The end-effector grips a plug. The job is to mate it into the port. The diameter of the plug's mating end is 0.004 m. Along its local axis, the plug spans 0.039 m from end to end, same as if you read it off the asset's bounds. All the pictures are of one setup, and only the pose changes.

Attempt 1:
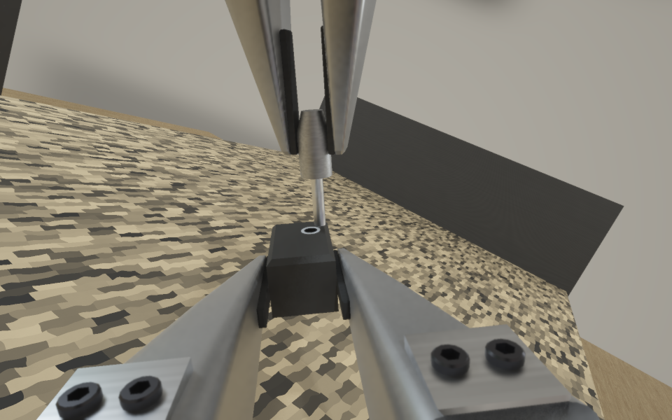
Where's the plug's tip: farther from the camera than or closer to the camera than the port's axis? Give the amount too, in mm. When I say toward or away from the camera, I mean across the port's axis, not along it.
farther, 0.3 mm
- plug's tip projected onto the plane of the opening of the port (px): (320, 229)

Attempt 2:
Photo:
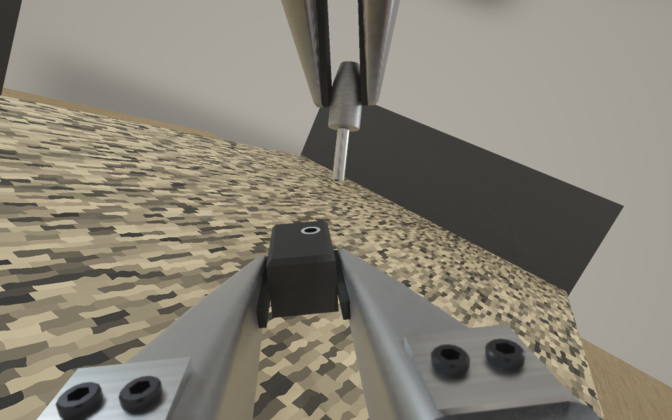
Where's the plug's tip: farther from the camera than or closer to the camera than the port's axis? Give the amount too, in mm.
closer, 0.6 mm
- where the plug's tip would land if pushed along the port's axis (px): (340, 229)

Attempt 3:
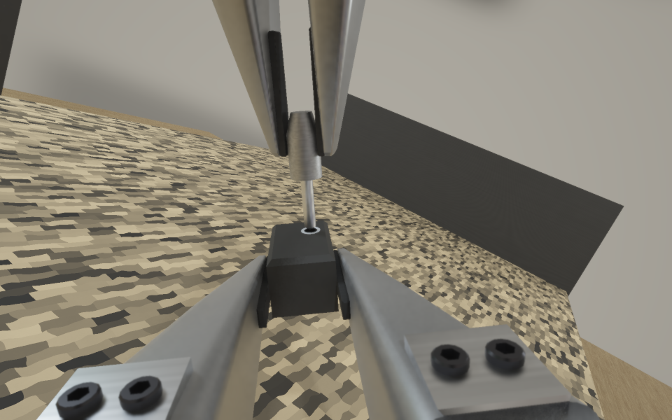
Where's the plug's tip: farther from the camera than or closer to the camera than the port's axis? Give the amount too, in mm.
0.0 mm
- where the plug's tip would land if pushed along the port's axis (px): (310, 230)

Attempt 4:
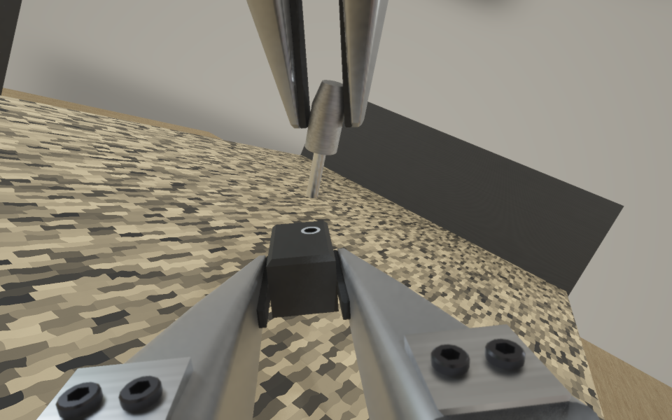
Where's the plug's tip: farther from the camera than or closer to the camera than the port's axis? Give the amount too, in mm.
farther, 3.7 mm
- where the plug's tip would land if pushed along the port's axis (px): (314, 226)

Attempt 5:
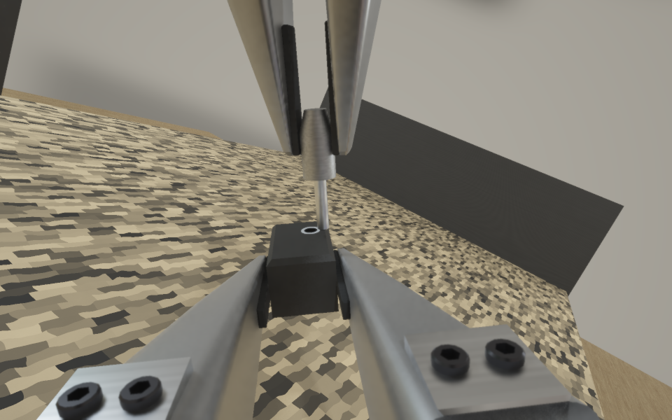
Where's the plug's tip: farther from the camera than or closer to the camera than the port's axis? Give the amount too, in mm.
closer, 4.6 mm
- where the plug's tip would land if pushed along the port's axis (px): (323, 234)

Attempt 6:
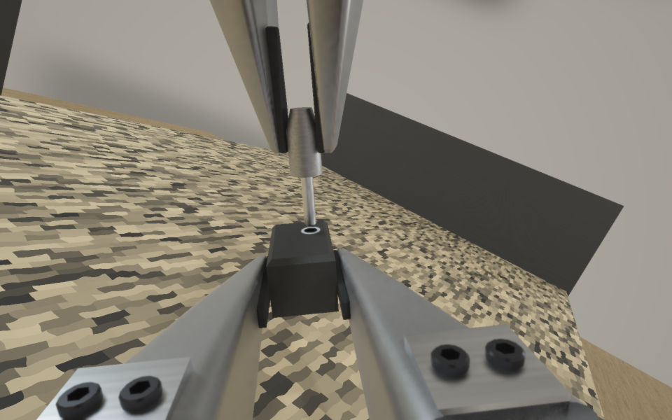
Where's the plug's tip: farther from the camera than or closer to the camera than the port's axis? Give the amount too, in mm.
closer, 0.2 mm
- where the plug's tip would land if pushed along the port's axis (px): (311, 230)
